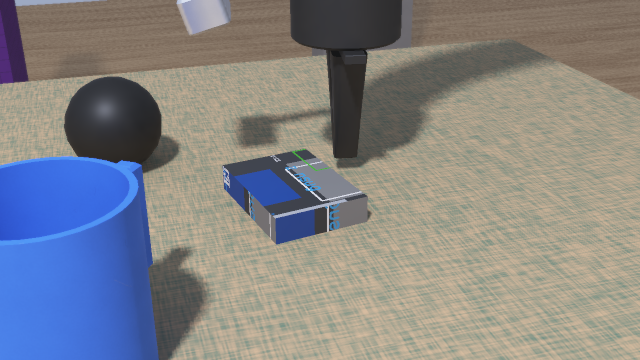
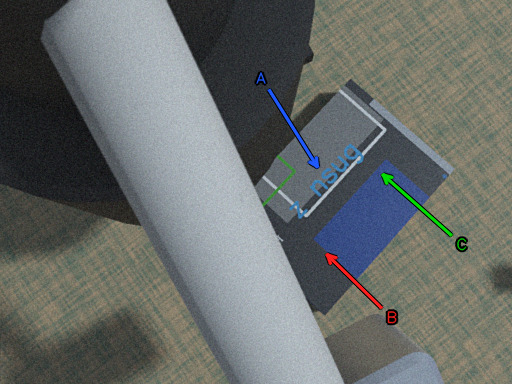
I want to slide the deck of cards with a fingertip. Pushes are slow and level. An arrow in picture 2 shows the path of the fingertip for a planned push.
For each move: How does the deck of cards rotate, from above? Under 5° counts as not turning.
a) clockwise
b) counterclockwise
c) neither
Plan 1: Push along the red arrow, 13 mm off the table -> a
